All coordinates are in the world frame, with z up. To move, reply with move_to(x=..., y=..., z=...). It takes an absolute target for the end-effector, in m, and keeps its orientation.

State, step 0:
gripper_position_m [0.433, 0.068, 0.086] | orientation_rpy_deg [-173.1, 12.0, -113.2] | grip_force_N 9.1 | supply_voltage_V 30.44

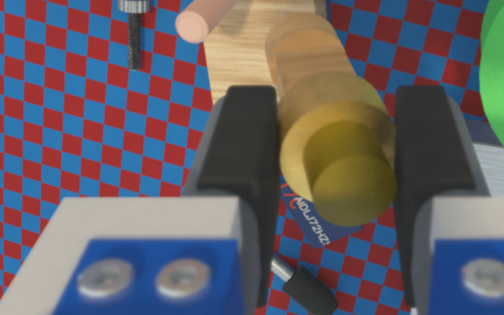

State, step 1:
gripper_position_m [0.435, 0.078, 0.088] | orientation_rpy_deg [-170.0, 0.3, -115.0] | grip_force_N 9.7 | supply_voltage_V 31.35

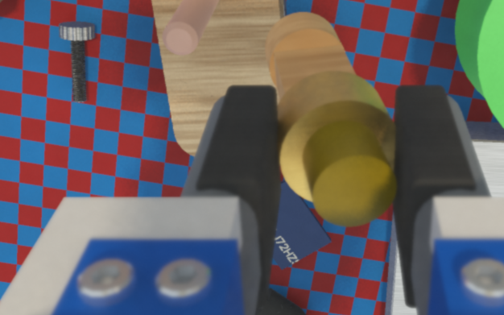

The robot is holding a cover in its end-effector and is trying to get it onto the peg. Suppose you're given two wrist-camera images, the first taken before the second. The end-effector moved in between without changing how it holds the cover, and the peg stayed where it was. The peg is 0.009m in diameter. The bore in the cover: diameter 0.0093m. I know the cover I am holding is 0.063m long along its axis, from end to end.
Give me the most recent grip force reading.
9.7 N
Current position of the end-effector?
[0.435, 0.078, 0.088]
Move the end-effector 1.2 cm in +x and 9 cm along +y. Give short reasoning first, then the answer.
Now at [0.435, 0.078, 0.088]
Move by [0.012, 0.090, 0.000]
x: 0.435 + 0.012 = 0.447
y: 0.078 + 0.090 = 0.168
z: 0.088 + 0.000 = 0.088
So: move_to(x=0.447, y=0.168, z=0.088)
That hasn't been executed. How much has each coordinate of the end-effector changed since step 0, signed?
[0.002, 0.010, 0.002]
